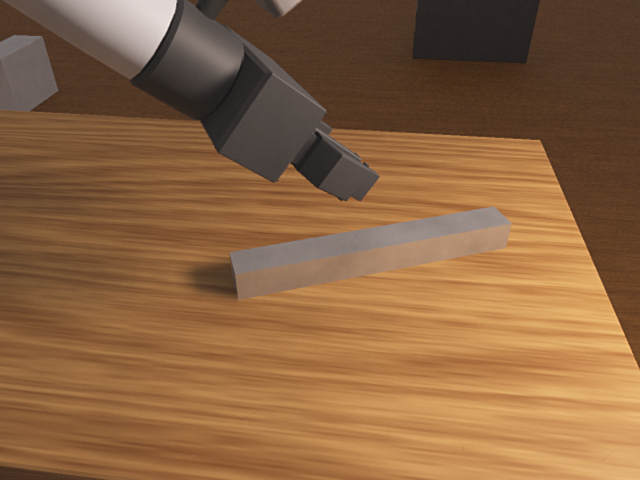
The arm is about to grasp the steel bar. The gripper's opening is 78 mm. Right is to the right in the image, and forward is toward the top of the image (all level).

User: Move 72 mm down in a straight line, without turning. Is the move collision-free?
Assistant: Yes
